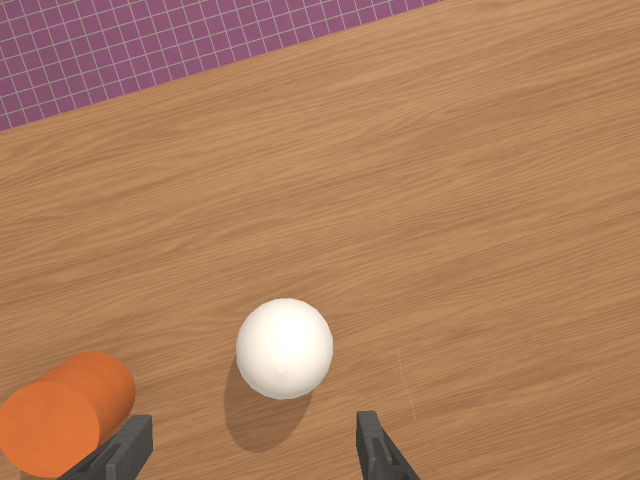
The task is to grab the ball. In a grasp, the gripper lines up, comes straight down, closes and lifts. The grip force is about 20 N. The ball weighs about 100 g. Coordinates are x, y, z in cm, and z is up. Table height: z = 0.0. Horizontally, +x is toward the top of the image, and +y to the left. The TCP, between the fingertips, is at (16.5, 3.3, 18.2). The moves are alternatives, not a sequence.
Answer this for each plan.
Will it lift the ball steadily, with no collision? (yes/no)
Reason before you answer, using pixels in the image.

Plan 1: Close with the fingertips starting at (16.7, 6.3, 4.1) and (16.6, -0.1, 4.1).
Open fingertips: (238, 309) and (331, 308)
Their height above the table: 4.1 cm
Way in: clear.
The fingers overlap it by 1.7 cm from their tips.
They meet a corner or a slope.
That's too steep for friction to hold.
Answer: no

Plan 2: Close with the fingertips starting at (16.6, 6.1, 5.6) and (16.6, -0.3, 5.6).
Open fingertips: (237, 316) and (335, 315)
Their height above the table: 5.6 cm
Way in: clear.
The fingers overlap it by 0.3 cm from their tips.
They meet a corner or a slope.
That's too steep for friction to hold.
Answer: no
